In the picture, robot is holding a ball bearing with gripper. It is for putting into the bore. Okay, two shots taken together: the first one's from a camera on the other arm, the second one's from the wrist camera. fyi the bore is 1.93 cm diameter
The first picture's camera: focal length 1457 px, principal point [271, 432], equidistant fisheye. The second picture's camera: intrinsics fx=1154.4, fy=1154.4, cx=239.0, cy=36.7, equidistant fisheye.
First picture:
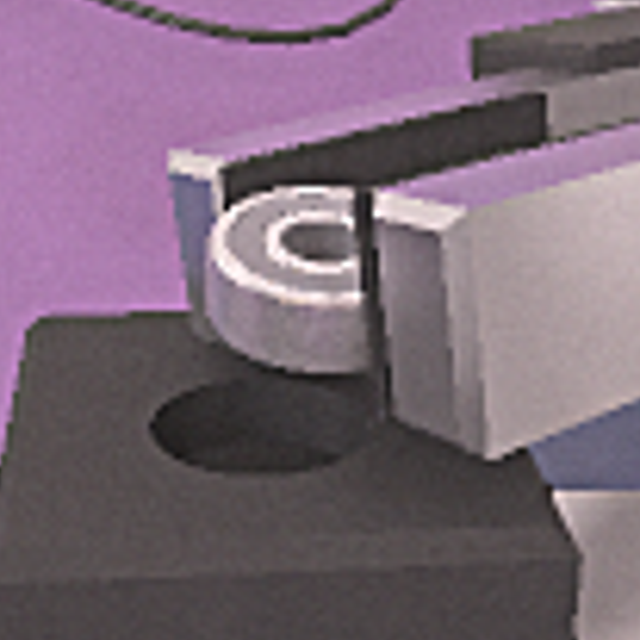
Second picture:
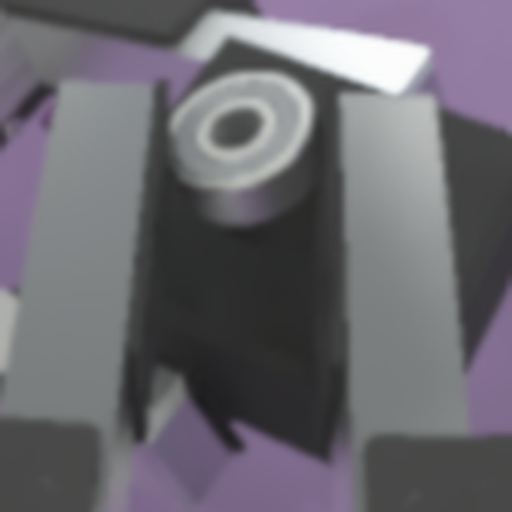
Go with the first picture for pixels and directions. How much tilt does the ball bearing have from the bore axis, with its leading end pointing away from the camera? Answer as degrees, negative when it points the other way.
12
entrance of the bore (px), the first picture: [260, 424]
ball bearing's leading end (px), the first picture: [317, 307]
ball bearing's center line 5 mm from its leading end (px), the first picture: [321, 256]
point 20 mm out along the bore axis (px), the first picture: [258, 203]
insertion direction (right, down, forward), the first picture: [0.00, 0.89, 0.45]
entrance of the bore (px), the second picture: [277, 185]
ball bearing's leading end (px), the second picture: [252, 163]
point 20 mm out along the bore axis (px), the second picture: [263, 84]
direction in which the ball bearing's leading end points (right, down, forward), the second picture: [0.31, 0.72, 0.63]
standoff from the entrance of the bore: 10.6 mm
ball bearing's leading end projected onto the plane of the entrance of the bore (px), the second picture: [261, 214]
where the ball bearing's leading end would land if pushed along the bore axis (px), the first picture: [316, 420]
